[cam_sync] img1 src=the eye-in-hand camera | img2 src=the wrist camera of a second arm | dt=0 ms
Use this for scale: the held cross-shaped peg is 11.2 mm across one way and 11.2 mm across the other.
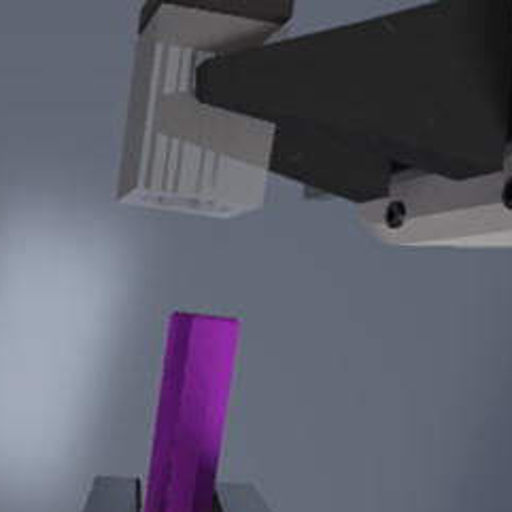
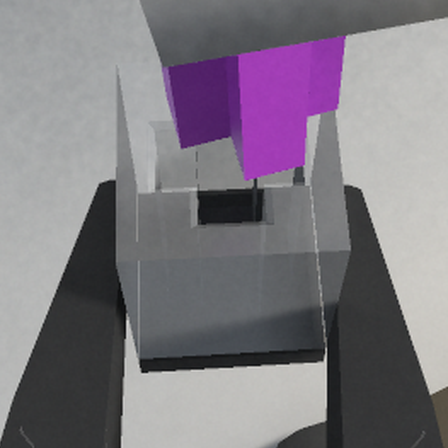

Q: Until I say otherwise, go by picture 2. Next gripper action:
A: Tilt the held cross-shaped peg's tail end 2° to the right, pivoting on its tip. Twist it 12° clockwise, as seen from its tail end. Move the held cross-shaped peg 2 mm to the left and 5 mm away from the viewer. Then push it straight in.
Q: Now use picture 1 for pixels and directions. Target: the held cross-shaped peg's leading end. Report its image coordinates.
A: (205, 314)
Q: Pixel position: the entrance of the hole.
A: (184, 204)
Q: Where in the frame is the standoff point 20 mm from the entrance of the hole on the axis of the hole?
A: (166, 331)
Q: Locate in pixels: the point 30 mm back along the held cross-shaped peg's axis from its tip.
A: (179, 493)
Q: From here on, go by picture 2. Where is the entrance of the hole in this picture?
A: (228, 152)
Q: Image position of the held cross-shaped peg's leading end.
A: (252, 108)
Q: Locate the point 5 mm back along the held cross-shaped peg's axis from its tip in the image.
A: (251, 71)
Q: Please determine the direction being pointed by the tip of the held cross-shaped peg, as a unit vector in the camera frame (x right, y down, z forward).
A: [-0.02, 0.50, 0.87]
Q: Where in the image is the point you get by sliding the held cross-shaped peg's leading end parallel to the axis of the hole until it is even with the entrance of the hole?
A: (248, 210)
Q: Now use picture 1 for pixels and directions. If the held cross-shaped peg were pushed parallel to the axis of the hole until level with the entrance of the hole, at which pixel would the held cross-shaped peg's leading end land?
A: (221, 208)
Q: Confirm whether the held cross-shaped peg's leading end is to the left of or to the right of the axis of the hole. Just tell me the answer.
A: Right
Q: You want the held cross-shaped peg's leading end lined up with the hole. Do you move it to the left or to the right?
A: Left
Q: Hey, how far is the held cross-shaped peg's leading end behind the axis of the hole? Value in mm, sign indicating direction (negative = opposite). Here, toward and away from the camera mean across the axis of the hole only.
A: 0
